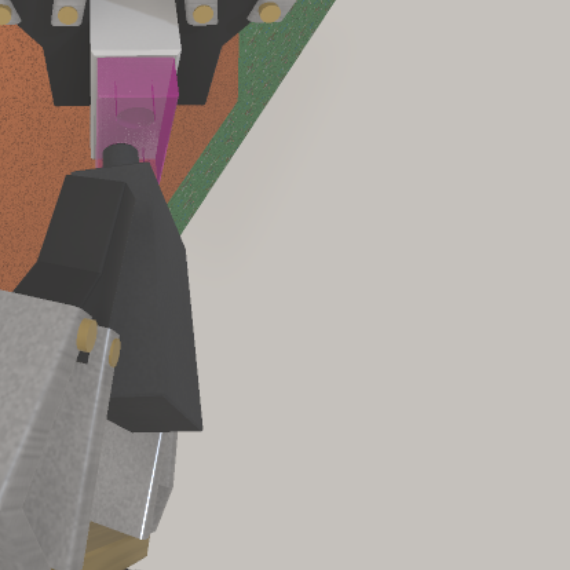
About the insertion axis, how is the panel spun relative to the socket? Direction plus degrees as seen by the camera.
CCW 16°

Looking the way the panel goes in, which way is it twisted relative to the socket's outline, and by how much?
Counterclockwise, 16°

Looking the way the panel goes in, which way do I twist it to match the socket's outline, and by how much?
Clockwise, 16°

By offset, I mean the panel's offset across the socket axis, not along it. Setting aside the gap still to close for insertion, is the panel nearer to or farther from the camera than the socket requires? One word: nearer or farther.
farther

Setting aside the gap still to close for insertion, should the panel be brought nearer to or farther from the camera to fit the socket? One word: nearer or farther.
nearer
